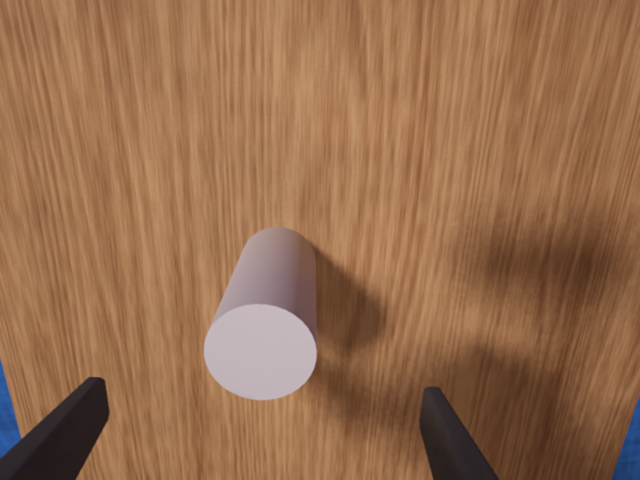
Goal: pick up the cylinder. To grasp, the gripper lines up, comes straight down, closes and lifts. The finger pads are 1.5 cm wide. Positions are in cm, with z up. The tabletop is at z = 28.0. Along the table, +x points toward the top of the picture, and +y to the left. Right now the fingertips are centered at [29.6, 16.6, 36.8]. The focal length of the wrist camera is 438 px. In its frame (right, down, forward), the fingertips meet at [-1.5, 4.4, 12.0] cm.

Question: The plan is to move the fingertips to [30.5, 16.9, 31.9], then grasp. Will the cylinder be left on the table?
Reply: No

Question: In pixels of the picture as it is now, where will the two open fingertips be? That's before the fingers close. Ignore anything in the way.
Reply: [155, 287] and [386, 294]

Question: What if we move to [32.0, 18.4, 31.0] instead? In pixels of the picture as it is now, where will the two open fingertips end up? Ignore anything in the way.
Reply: [117, 240] and [344, 248]

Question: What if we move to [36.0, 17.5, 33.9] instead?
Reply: [83, 142] and [385, 155]
